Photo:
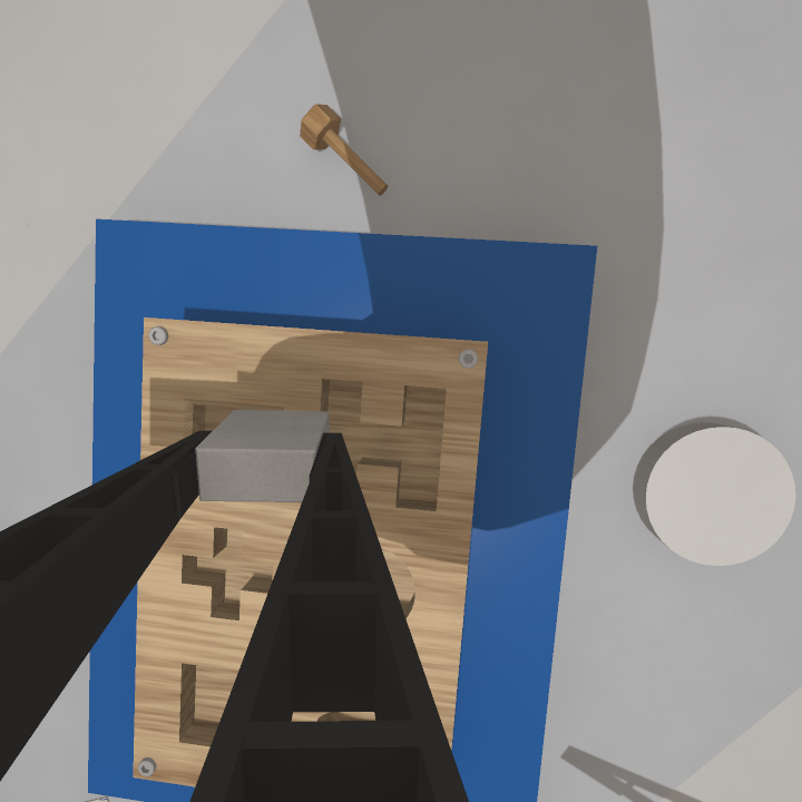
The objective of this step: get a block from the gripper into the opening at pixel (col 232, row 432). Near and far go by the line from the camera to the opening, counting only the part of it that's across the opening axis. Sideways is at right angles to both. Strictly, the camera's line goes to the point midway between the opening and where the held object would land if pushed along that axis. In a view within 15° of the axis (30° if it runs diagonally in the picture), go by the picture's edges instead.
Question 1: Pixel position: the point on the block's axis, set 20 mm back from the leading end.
(268, 457)
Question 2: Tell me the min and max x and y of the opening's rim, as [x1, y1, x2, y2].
[188, 405, 277, 458]
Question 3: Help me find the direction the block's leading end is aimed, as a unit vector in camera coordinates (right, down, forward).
[-0.04, -0.27, 0.96]
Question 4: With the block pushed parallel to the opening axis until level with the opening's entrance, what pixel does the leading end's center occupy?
(292, 427)
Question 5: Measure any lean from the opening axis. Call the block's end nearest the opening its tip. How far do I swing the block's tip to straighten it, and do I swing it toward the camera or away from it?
3°, toward the camera
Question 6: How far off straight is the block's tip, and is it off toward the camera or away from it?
3°, away from the camera
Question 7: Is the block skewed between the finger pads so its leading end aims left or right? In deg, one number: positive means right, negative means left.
0
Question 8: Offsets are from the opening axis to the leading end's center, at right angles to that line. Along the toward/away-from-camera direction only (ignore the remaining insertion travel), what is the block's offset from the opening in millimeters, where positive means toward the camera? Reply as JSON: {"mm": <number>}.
{"mm": 19}
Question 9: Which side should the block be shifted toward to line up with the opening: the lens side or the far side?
the far side
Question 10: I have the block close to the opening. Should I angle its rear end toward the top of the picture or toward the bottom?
Top
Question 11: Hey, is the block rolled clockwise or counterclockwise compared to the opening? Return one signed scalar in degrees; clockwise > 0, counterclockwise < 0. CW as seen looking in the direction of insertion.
-2
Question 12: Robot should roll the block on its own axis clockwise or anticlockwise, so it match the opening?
clockwise
